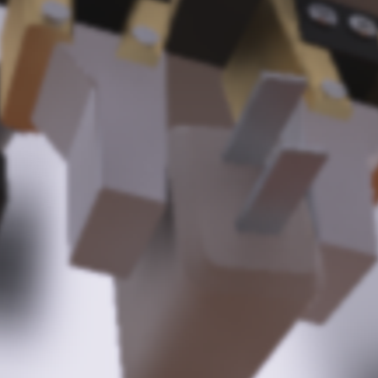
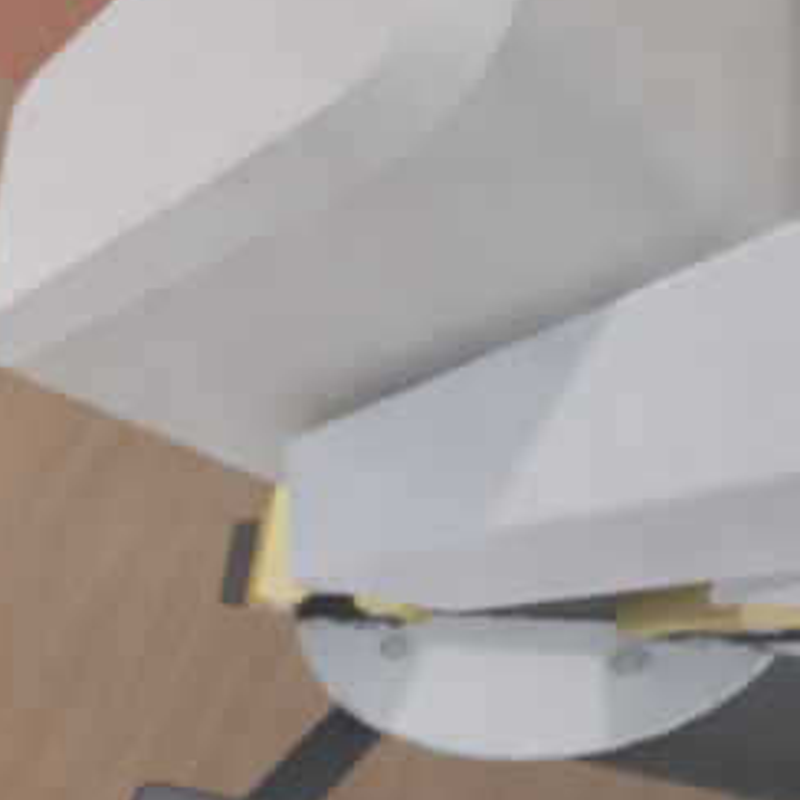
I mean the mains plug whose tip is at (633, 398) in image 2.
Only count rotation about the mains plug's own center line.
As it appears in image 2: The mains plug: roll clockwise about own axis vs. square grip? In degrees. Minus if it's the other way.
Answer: 8

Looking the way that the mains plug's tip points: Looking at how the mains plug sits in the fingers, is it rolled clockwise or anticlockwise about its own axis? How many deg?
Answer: 8° clockwise

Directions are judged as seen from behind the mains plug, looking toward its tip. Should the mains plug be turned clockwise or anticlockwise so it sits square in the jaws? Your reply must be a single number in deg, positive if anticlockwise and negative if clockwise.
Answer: 8

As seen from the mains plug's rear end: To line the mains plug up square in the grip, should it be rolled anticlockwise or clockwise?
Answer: Anticlockwise
